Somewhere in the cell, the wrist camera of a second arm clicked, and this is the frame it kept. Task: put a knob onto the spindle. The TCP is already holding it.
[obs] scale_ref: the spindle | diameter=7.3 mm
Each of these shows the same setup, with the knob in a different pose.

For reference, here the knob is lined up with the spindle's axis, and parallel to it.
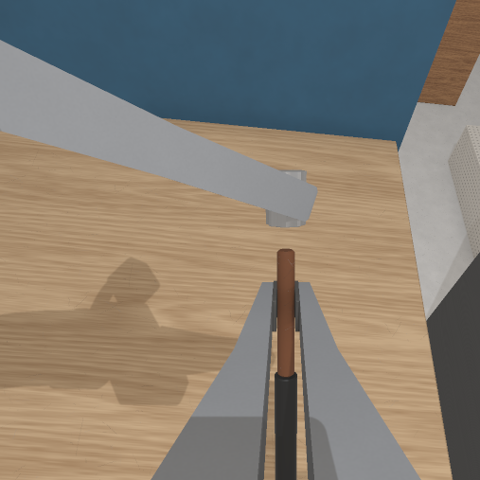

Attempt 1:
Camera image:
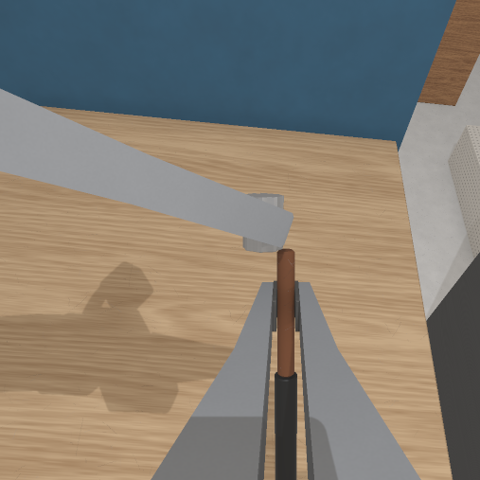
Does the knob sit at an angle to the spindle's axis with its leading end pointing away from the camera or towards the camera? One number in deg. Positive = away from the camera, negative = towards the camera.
-0.7

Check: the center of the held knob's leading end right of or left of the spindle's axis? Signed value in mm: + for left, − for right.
+9.3

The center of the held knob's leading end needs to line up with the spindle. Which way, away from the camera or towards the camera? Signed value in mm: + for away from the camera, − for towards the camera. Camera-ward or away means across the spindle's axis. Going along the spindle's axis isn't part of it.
+3.0

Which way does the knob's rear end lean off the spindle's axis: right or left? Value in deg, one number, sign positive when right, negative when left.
+1.3
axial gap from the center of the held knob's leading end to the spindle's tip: 1.6 mm

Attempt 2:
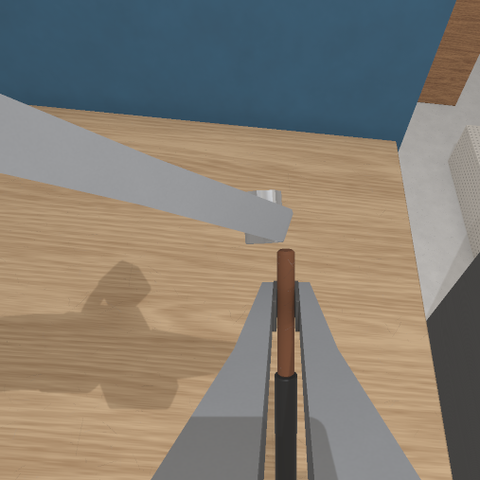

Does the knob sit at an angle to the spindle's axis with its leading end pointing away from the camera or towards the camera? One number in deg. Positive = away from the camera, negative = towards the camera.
-11.4

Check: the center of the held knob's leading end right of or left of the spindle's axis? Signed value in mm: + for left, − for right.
+8.6

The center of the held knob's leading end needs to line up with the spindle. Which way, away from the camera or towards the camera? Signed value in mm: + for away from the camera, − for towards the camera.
-4.0

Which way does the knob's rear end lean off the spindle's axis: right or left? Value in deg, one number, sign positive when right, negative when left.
-2.8
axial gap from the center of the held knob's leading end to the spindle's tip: 2.0 mm

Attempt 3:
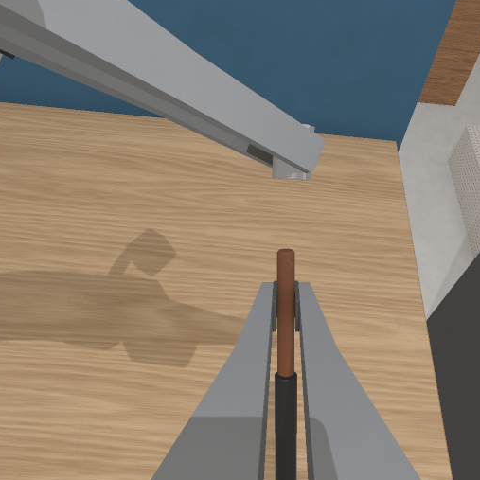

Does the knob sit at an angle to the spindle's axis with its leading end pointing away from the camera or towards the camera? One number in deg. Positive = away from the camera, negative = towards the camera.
-4.8

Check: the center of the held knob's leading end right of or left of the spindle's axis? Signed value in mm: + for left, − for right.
-2.1

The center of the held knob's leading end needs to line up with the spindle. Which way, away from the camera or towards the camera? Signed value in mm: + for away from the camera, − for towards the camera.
-8.0

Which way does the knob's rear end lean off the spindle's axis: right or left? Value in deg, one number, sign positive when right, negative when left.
+3.6
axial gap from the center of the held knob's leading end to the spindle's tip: 27.6 mm

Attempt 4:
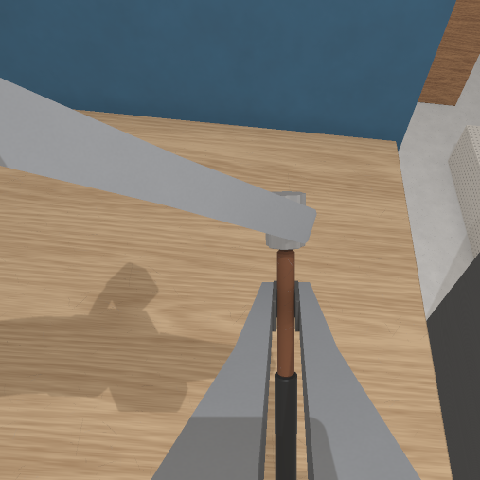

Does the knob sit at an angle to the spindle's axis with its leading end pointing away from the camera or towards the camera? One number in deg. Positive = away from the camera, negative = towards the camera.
+0.3

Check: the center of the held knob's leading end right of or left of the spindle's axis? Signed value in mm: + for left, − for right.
+0.1

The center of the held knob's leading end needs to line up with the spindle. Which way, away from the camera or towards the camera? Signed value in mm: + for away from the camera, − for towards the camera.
+0.1

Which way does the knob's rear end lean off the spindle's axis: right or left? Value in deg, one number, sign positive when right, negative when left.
-0.3
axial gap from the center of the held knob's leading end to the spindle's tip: 1.9 mm

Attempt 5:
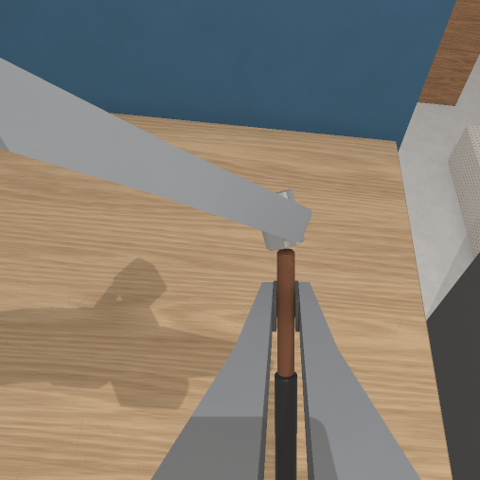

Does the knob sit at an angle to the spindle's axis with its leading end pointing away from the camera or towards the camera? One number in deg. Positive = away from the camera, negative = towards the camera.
-2.6

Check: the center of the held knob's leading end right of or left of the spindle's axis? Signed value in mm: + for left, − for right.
0.0

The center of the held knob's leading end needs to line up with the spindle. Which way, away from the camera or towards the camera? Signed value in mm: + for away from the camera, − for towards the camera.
0.0

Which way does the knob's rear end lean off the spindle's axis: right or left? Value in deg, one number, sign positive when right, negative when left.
-14.9
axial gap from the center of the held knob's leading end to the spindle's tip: 2.1 mm

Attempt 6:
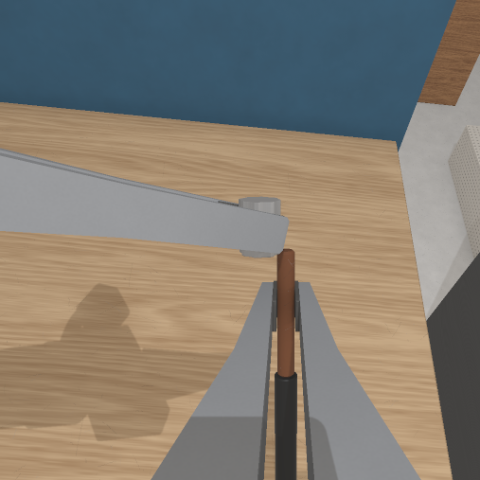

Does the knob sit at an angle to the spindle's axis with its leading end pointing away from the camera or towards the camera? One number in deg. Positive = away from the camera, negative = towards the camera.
+1.1

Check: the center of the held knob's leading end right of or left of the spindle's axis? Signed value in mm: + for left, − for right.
+10.3

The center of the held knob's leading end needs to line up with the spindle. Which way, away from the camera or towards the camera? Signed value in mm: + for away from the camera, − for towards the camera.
+5.5

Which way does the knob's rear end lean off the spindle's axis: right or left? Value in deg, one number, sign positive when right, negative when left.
+0.6
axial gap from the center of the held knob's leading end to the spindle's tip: 0.3 mm
